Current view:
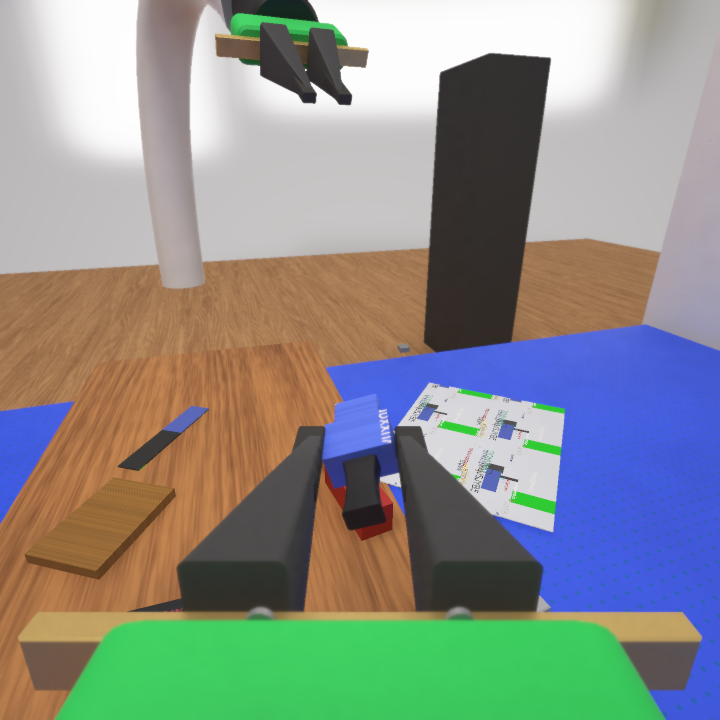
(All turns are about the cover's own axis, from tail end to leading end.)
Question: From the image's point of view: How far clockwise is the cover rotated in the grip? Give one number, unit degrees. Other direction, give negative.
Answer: -16
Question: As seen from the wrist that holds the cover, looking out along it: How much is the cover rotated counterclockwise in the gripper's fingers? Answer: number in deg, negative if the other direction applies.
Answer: +16
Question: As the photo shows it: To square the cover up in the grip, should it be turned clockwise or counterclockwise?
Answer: Clockwise
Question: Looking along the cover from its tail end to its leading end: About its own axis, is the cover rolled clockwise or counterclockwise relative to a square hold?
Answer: Counterclockwise
